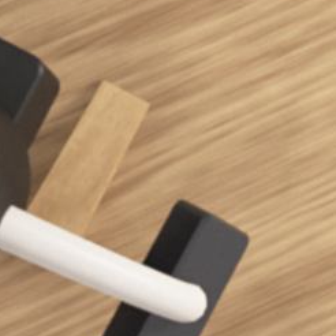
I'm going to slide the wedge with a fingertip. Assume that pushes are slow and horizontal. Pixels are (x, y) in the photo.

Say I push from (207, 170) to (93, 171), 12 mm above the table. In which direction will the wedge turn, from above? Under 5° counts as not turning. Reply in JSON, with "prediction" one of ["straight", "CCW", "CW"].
{"prediction": "CCW"}
